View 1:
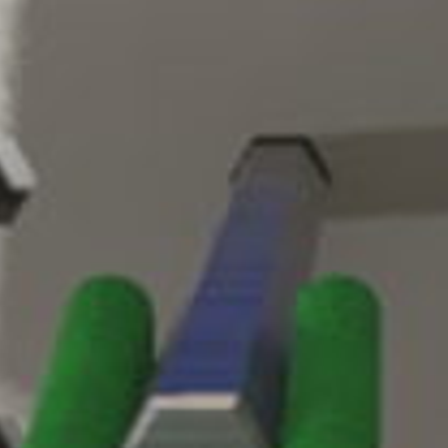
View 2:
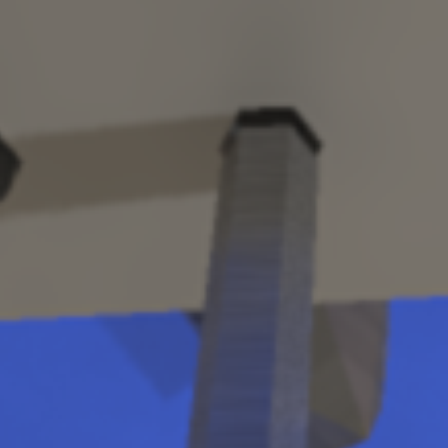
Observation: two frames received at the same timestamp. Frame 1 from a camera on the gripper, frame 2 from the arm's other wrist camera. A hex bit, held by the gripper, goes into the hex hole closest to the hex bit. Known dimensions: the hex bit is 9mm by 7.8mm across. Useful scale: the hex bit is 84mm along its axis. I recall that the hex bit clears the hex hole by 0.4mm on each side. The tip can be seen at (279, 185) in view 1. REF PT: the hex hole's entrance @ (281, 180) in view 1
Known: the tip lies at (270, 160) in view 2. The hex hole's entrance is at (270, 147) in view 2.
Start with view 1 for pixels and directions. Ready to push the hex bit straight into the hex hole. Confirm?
Yes. It's lined up and straight, so push it straight in.
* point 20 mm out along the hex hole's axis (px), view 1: (267, 221)
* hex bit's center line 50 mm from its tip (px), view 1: (241, 314)
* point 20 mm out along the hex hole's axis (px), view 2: (261, 268)
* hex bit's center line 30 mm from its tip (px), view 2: (253, 355)
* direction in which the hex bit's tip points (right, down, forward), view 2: [-0.01, -0.55, 0.83]
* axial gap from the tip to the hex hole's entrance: 2.4 mm
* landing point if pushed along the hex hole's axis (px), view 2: (271, 147)
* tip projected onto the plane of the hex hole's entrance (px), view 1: (280, 180)
